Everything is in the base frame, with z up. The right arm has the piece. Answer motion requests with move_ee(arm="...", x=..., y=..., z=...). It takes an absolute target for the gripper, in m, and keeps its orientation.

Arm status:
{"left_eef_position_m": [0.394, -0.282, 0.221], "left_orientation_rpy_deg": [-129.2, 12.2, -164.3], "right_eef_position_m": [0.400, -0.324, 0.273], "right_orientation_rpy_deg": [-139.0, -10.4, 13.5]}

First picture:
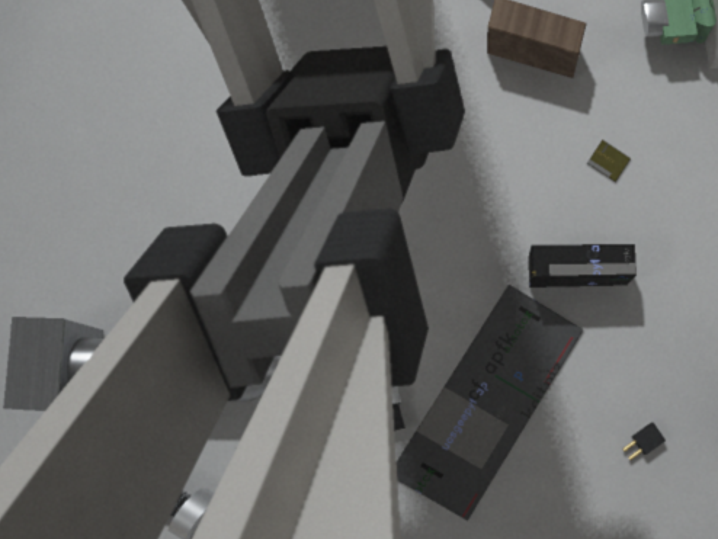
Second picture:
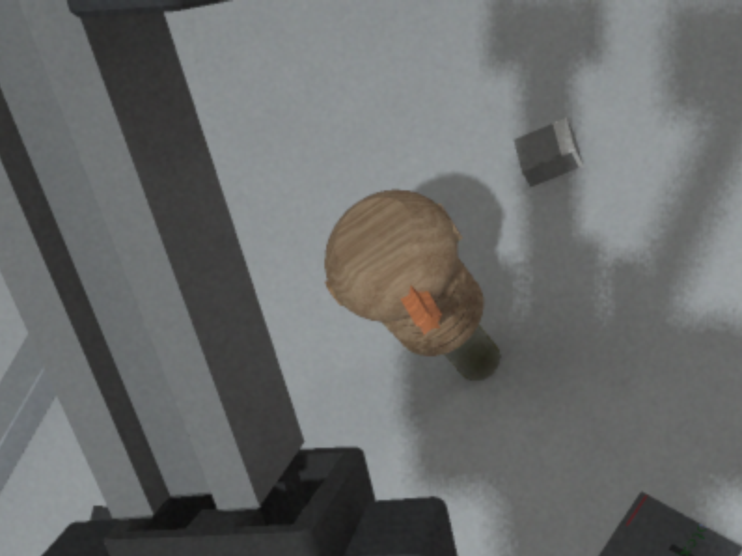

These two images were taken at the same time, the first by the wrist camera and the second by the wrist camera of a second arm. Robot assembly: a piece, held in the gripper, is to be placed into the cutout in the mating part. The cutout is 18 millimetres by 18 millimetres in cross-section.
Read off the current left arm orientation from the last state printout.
[-129.2, 12.2, -164.3]
